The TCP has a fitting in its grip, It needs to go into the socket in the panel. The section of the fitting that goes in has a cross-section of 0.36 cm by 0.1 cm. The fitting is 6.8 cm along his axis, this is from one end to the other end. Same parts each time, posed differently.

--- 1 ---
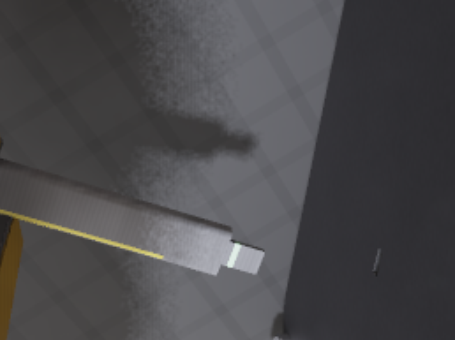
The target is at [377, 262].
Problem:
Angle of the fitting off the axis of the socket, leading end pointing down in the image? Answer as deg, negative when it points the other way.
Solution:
17.2
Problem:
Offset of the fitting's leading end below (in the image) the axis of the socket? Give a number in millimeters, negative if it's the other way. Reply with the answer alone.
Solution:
-1
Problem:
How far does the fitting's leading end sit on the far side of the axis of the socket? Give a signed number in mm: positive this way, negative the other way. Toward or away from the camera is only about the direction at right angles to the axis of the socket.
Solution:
5
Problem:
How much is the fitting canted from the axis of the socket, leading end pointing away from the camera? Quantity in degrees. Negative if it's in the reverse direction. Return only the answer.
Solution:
-2.4

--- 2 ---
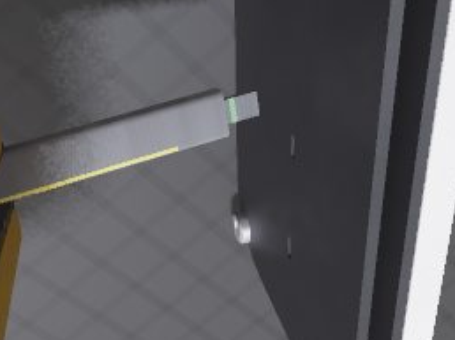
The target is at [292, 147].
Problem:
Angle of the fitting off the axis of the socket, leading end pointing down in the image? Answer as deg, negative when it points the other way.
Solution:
-6.0
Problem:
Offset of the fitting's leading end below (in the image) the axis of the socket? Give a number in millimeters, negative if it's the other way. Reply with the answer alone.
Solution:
-7
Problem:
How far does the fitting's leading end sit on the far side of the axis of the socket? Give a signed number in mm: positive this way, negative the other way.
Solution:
-5
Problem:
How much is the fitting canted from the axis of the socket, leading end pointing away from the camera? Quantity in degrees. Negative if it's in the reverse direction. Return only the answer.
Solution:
6.5

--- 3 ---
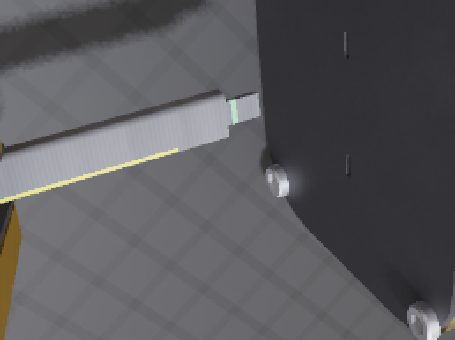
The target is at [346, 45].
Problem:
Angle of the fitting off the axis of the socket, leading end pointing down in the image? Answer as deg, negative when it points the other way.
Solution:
0.5
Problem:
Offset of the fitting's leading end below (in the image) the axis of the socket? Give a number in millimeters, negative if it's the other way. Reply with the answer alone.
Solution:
4
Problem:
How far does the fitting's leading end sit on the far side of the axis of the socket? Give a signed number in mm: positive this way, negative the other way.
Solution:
3
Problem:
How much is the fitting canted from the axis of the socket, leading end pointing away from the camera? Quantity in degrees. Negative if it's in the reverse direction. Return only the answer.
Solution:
-1.0

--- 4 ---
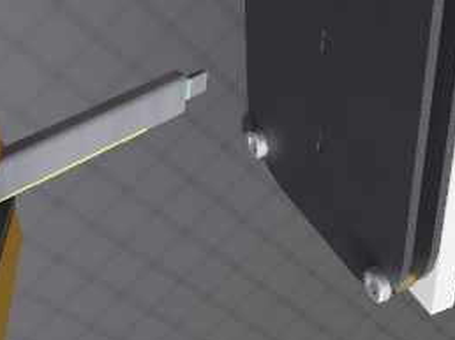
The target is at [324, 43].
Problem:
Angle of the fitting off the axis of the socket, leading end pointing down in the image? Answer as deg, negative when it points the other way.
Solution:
-7.6
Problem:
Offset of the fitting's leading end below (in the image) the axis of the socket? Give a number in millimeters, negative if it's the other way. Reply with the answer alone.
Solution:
1
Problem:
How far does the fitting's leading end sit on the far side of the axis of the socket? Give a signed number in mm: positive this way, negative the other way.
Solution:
-1
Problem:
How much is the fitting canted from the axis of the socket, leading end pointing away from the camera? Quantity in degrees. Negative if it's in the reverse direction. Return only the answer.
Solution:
20.6

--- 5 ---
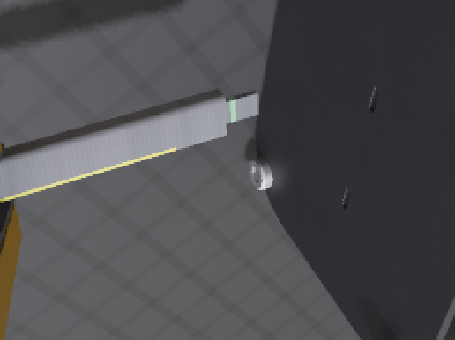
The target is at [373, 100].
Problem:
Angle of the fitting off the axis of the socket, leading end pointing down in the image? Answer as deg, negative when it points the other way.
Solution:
-3.9
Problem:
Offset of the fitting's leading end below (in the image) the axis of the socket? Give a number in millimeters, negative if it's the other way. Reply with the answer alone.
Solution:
-3
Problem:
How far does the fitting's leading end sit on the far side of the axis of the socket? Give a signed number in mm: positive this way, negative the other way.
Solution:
4
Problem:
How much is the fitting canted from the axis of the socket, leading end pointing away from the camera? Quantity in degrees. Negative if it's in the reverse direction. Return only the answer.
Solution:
-4.3

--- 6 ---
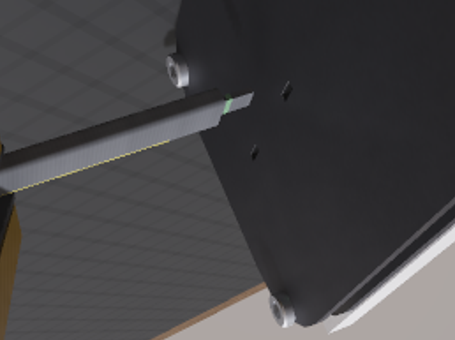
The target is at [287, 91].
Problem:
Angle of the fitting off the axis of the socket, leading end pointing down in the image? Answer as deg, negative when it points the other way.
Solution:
-1.6
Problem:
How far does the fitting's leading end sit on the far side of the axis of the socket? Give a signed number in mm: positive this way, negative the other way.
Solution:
9
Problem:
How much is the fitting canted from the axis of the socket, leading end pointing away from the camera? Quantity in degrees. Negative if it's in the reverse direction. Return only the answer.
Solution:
3.0

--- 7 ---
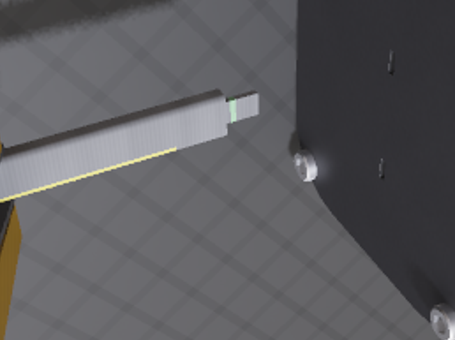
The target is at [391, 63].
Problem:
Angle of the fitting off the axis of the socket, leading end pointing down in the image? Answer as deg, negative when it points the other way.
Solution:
0.0
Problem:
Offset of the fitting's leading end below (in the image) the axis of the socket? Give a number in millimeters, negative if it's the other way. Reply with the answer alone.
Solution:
0
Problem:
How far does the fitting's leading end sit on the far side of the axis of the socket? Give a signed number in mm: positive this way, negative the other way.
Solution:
0
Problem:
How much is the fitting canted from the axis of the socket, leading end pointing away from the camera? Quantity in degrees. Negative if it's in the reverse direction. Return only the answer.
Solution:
0.0
